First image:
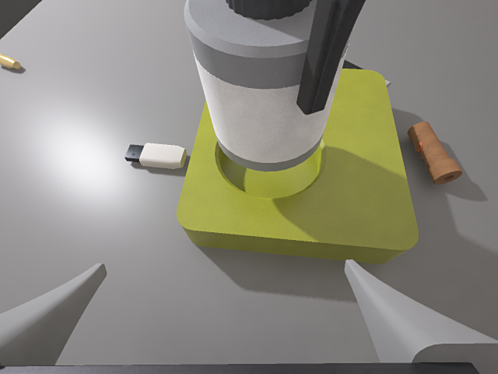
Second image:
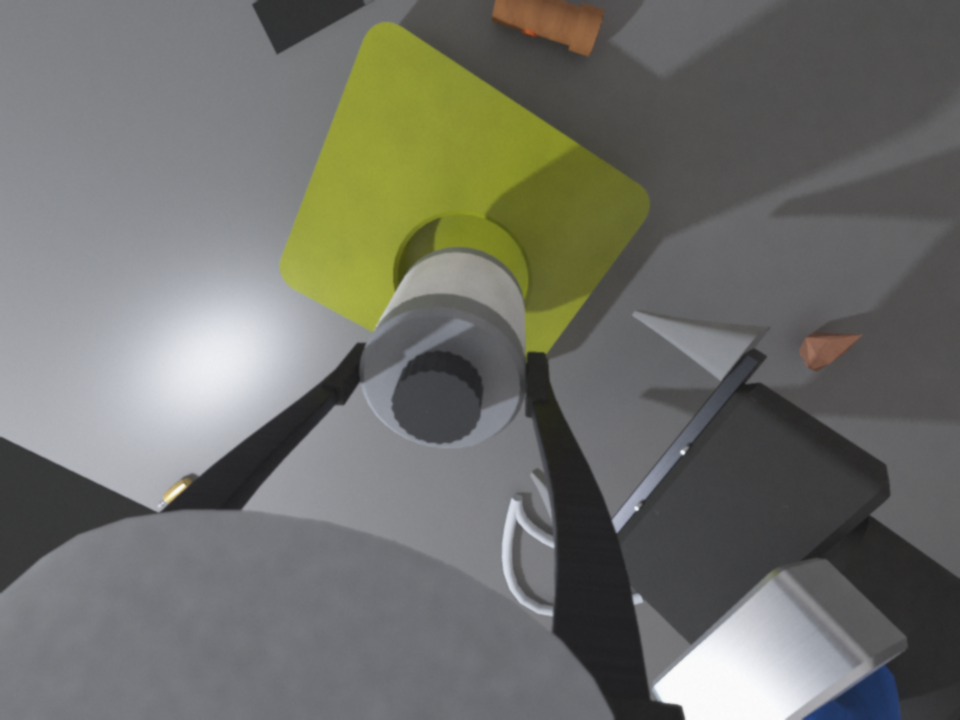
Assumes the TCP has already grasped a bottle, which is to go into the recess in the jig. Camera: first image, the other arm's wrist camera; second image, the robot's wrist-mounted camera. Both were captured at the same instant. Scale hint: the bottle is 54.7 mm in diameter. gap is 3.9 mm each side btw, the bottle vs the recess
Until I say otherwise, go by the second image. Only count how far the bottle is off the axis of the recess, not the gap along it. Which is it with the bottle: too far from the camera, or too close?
Too far from the camera, 2 mm.
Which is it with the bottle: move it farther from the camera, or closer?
Move it closer to the camera, 2 mm.
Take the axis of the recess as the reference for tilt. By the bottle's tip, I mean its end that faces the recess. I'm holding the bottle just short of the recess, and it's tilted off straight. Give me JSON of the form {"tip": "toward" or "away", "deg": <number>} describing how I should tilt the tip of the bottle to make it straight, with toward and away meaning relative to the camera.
{"tip": "away", "deg": 3}
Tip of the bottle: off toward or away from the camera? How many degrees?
Toward, 3°
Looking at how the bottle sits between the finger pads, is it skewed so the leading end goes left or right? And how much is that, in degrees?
left, 1°
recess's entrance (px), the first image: (270, 150)
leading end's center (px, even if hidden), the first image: (268, 128)
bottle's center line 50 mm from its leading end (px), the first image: (269, 34)
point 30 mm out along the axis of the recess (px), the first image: (273, 113)
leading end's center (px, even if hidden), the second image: (461, 306)
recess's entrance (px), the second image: (461, 282)
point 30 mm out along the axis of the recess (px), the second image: (453, 305)
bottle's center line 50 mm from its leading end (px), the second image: (446, 366)
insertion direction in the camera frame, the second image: [0.09, -0.46, 0.88]
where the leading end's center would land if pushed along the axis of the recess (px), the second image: (467, 289)
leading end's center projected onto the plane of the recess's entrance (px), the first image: (267, 155)
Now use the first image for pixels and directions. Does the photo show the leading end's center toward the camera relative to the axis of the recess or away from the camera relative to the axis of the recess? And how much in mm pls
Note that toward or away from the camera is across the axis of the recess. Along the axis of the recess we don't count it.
toward, 4 mm
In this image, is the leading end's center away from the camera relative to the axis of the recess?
no
